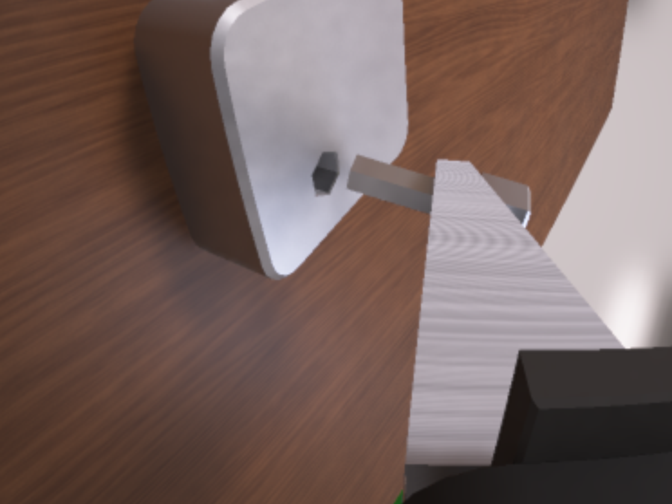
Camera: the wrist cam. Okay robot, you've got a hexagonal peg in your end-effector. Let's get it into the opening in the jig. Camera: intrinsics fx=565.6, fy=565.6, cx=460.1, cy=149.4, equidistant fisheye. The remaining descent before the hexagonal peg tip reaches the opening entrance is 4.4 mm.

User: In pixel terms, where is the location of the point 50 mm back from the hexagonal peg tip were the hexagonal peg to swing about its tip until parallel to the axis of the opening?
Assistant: (520, 215)

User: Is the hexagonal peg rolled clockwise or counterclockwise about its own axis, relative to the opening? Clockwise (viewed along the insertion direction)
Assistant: clockwise

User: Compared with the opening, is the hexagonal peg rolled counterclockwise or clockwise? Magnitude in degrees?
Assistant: clockwise, 13.9°

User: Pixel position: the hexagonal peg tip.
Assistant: (353, 172)

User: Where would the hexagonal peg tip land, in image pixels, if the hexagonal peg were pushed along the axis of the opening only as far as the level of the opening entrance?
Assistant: (340, 168)

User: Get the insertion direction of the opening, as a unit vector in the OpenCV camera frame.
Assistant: [-0.93, -0.21, 0.32]

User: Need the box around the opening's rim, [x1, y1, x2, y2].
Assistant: [313, 152, 338, 194]

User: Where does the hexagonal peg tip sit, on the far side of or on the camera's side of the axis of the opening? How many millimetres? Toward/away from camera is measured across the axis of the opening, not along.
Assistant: far side, 6.8 mm

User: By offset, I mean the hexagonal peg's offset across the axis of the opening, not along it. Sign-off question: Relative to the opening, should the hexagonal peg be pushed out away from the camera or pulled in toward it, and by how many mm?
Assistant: In toward the camera, 6.8 mm

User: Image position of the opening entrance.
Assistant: (326, 173)

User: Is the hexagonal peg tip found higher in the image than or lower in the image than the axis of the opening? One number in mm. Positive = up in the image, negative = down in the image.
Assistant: 2.3

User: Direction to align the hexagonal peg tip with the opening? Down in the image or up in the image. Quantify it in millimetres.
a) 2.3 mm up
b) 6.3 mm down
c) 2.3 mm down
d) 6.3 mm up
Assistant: c

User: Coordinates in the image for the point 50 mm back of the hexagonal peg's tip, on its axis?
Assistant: (520, 222)

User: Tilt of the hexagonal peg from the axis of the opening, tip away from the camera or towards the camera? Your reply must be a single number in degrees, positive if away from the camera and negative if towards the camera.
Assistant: -19.0

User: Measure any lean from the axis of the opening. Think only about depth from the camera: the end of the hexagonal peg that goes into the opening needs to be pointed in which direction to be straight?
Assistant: Away from the camera

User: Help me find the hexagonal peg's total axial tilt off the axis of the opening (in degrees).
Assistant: 19.1°
